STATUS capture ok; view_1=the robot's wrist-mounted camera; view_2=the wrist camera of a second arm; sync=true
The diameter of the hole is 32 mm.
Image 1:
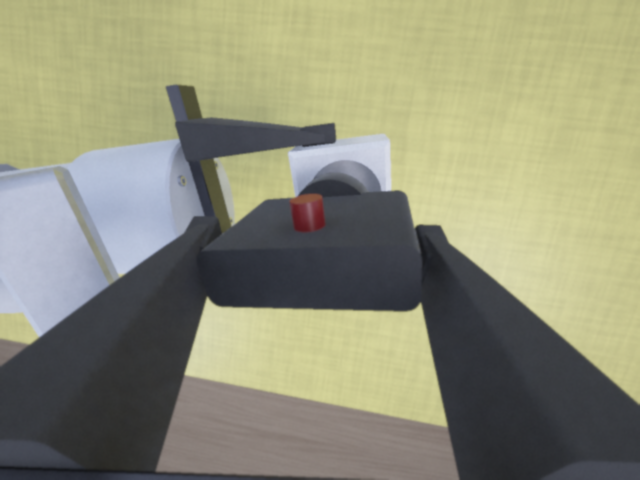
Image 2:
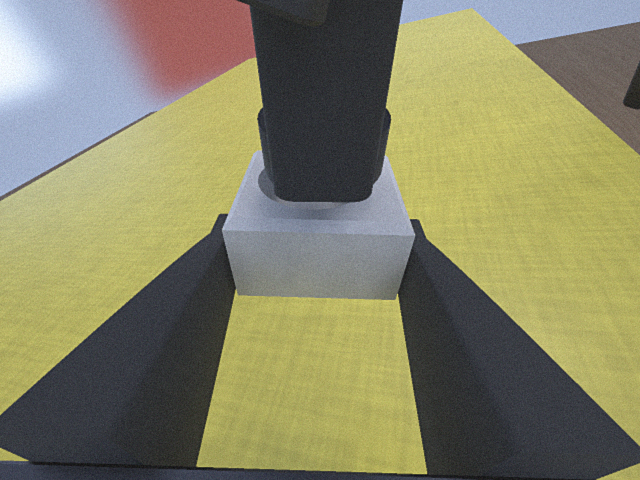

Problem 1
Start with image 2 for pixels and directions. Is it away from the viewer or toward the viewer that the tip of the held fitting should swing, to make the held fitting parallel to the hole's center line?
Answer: Toward
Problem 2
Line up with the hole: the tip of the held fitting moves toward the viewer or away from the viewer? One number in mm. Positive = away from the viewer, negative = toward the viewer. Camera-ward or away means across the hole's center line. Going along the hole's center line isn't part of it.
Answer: 4.0
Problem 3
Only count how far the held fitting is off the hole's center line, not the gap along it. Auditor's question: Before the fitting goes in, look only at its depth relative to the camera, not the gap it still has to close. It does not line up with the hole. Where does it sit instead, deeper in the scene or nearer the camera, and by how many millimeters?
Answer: Nearer the camera, 4.0 mm
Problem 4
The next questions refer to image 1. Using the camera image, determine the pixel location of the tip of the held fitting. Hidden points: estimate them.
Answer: x=335, y=208
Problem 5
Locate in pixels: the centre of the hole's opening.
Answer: x=344, y=196
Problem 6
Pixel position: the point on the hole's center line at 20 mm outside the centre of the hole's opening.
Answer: x=343, y=212
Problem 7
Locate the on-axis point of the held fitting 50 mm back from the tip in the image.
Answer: x=309, y=264
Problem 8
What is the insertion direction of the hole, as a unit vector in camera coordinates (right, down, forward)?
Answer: [0.11, -0.43, 0.90]
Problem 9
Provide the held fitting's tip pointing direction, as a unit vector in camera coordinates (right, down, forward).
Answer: [0.21, -0.41, 0.89]
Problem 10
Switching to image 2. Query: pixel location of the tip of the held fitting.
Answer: x=323, y=167
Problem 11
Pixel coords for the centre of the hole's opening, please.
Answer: x=312, y=178
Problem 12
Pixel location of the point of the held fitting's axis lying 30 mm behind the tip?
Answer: x=325, y=36
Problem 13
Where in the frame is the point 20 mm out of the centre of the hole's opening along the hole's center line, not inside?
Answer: x=313, y=106
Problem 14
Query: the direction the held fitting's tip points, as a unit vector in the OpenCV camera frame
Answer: [0.00, 0.69, 0.73]
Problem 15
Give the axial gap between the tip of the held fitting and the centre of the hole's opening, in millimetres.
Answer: 5.6 mm
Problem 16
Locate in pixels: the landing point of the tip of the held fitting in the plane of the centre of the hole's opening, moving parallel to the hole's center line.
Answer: x=322, y=185
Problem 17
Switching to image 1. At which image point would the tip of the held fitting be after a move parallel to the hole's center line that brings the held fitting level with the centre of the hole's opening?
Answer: x=336, y=204
